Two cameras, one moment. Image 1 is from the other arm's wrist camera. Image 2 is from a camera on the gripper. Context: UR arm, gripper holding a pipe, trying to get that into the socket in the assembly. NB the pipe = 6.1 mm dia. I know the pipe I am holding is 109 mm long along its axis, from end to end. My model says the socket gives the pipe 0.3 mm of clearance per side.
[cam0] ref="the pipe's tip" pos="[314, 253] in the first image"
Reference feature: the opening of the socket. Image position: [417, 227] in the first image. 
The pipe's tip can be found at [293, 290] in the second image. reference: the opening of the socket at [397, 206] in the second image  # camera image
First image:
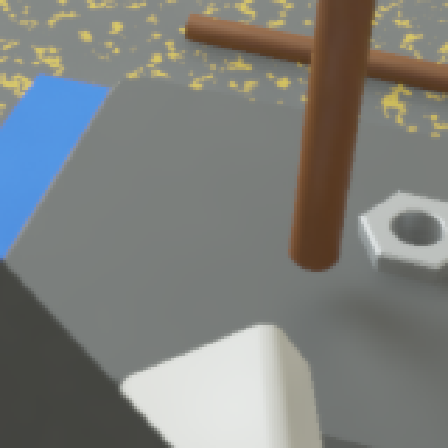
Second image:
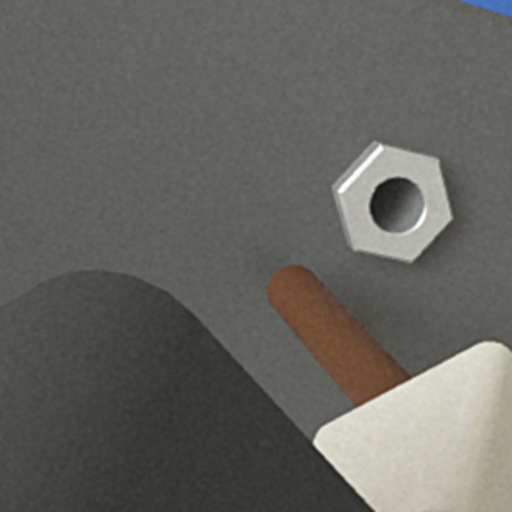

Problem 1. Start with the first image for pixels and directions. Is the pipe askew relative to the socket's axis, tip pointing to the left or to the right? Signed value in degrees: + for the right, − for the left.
-2
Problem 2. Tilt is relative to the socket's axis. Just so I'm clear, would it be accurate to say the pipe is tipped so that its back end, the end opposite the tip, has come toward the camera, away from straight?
Yes
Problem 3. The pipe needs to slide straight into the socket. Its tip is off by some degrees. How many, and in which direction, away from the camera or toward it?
2 degrees, away from the camera.
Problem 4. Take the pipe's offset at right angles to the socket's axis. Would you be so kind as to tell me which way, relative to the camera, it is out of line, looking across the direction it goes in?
Toward the camera
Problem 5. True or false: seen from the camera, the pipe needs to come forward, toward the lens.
False
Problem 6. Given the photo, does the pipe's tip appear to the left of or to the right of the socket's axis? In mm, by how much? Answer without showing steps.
Left, 12 mm
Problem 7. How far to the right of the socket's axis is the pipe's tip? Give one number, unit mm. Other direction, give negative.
-12
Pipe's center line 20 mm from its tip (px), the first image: [330, 125]
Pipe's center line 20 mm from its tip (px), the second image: [344, 347]
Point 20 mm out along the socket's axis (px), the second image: [454, 247]
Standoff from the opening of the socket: 3 mm
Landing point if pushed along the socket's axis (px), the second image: [287, 284]
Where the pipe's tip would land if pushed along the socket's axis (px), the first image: [312, 269]
